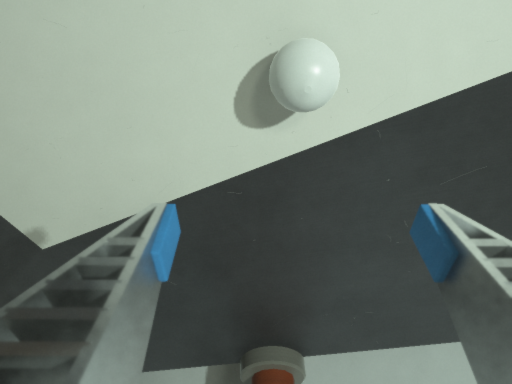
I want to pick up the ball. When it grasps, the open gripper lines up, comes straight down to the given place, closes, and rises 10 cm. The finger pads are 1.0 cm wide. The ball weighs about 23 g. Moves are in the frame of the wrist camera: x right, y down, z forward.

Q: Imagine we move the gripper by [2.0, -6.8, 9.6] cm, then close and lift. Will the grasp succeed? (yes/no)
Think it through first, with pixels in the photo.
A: Open fingertips: [254, 83] and [368, 83]
Their height above the table: 3.7 cm
Way in: clear.
The fingers overlap it by 0.5 cm from their tips.
They meet a corner or a slope.
That's too steep for friction to hold.
Answer: no

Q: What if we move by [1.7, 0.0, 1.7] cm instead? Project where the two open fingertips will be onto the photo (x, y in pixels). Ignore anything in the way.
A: [244, 213] and [443, 214]

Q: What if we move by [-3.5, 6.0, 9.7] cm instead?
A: [156, 309] and [269, 310]

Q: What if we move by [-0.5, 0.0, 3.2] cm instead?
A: [186, 210] and [359, 211]

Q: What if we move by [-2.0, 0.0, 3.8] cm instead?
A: [149, 210] and [315, 210]

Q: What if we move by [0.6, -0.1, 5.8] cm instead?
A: [221, 204] and [364, 205]

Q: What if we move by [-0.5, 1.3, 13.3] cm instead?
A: [216, 221] and [311, 221]

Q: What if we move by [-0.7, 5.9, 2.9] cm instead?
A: [178, 376] and [357, 377]
